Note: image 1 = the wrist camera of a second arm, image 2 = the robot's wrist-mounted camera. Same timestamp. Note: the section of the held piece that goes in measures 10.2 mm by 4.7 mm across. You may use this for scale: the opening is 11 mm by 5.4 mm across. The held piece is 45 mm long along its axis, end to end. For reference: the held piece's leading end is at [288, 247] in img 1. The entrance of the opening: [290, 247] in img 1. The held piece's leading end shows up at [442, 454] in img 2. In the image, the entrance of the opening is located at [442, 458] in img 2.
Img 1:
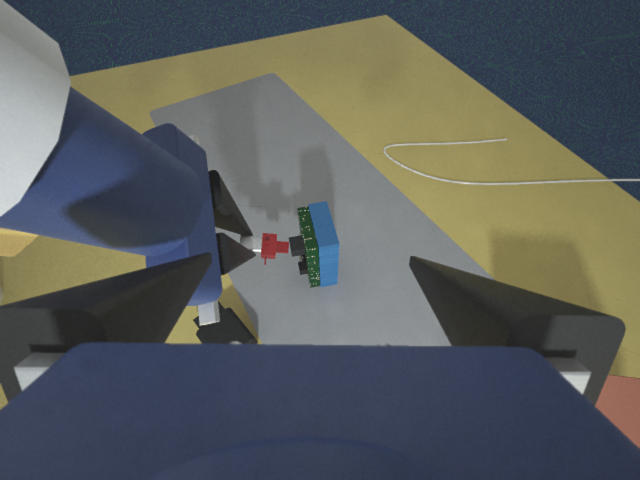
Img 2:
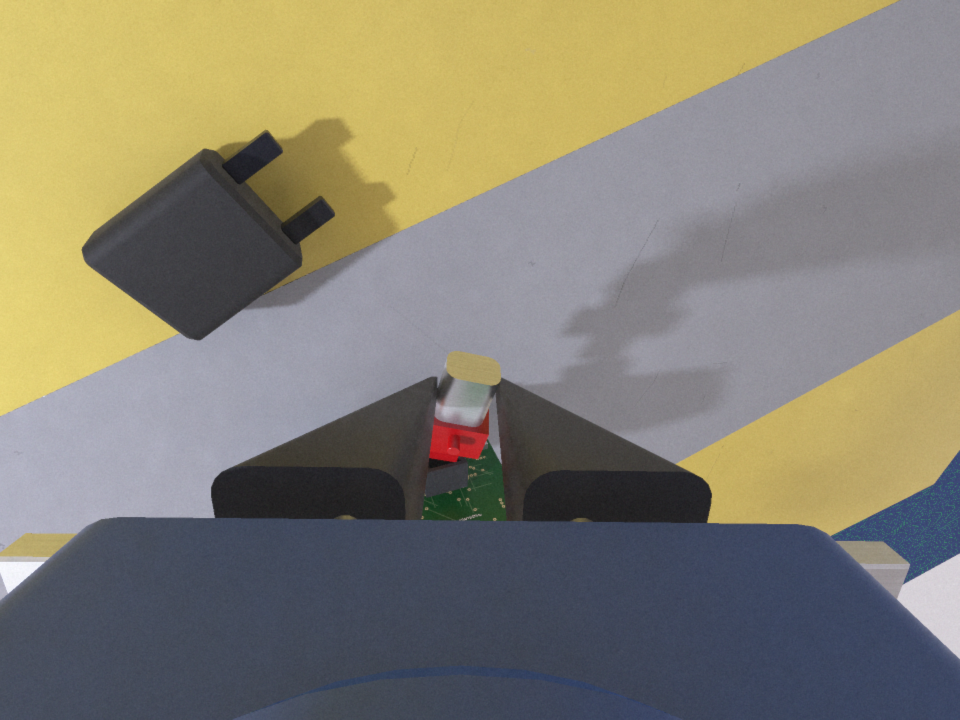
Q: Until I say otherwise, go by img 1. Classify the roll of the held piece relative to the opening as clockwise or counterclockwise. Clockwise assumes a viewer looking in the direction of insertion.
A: Clockwise
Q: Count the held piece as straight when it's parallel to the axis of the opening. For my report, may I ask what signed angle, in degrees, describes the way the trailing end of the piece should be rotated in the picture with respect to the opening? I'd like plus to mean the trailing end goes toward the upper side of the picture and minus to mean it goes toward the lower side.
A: -15°
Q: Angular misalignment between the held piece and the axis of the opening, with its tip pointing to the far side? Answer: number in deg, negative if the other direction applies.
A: 4
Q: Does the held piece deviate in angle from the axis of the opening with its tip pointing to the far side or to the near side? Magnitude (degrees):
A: Far side, 4°
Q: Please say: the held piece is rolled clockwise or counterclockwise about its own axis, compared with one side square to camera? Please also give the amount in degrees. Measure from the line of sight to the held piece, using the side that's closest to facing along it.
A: Hard to tell from this view: somewhere between 3° counterclockwise and 46° counterclockwise. I'd look again from closer, or from another side.
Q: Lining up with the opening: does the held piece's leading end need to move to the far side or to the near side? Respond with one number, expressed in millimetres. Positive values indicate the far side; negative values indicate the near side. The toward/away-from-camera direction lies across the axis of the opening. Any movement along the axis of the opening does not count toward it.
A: -0.1
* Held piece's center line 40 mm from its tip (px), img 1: [245, 244]
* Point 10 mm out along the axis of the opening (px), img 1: [279, 249]
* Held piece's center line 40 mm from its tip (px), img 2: [470, 378]
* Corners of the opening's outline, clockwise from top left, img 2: [425, 456], [455, 449], [459, 459], [430, 467]
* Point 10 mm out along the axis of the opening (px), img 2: [442, 438]
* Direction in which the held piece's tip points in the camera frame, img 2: [-0.26, 0.71, 0.65]
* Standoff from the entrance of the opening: 1.6 mm
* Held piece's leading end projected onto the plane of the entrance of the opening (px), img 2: [442, 457]
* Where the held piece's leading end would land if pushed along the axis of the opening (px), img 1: [290, 247]
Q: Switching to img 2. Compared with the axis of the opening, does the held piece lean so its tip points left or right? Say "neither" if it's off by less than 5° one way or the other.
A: Left
